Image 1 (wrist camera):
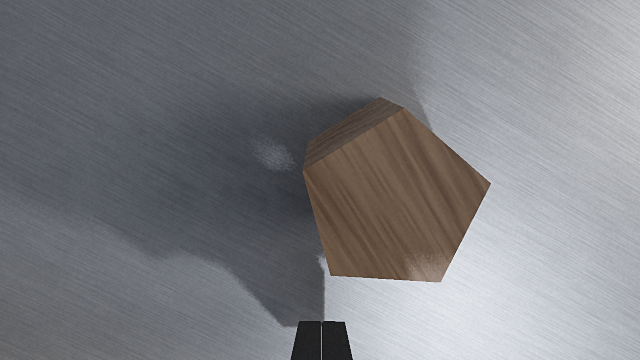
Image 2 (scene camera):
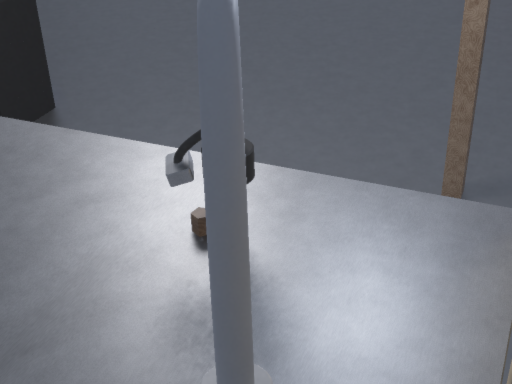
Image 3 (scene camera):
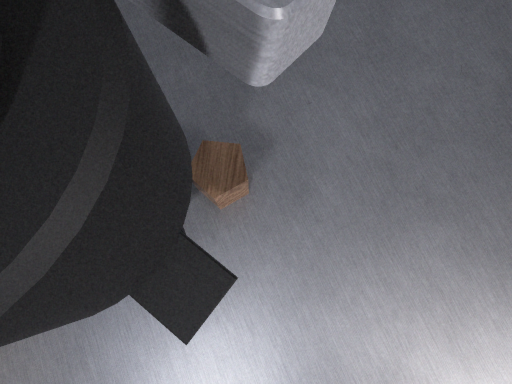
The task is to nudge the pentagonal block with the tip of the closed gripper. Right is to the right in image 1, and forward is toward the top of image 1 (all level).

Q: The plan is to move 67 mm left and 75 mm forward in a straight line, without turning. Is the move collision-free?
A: Yes.
